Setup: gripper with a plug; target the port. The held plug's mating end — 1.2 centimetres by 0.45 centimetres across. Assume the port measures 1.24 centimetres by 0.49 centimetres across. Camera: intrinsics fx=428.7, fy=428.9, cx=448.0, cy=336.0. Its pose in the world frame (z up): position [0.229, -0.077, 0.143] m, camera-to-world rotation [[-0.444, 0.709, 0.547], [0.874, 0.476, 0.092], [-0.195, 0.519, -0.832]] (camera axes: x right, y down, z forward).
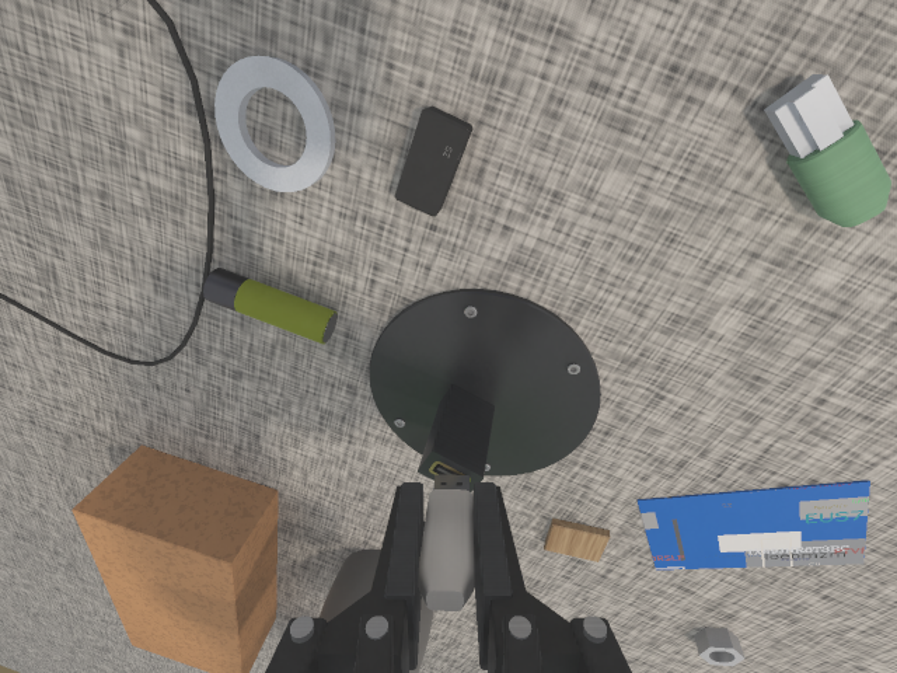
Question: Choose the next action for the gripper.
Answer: Swing the plug's rear end 5.6° left and 18.4° away from the camera, pivoting on its leading end. Twist it 29.0° clockwise, as seen from its rear end. Shift the plug 1 mm left. Then slide it straight in.

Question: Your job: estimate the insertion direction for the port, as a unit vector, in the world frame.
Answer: [0.00, 0.00, -1.00]

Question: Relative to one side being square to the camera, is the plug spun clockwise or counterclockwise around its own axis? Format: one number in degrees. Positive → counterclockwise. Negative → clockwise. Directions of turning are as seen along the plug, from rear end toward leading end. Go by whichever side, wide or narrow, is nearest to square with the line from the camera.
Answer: 2.9

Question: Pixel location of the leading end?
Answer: (452,480)

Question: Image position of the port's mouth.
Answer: (450,474)

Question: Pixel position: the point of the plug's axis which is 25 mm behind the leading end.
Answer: (449,528)

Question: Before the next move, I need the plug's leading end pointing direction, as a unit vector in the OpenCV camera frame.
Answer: [0.04, -0.25, 0.97]

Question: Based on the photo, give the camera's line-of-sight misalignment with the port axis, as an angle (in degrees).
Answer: 50.7

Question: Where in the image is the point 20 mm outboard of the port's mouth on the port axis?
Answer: (437,524)

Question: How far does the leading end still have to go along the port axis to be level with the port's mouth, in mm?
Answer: 2 mm

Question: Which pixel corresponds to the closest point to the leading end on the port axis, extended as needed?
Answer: (449,478)

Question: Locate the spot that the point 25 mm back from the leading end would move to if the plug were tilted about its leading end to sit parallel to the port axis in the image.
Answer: (436,545)

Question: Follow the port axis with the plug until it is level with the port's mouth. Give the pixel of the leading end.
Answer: (452,476)
